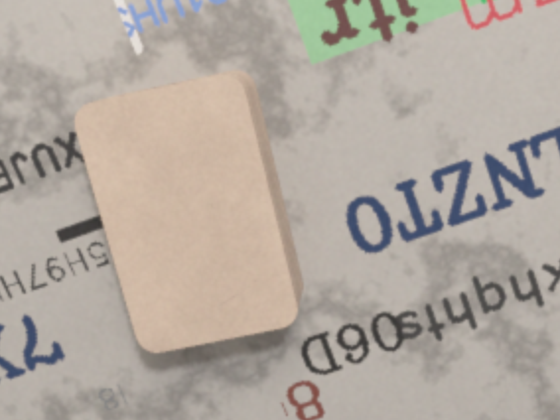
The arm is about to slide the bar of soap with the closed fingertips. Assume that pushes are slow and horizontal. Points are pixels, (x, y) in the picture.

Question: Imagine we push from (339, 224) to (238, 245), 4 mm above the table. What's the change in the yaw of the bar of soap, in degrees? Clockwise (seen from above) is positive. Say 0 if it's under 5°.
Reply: 27
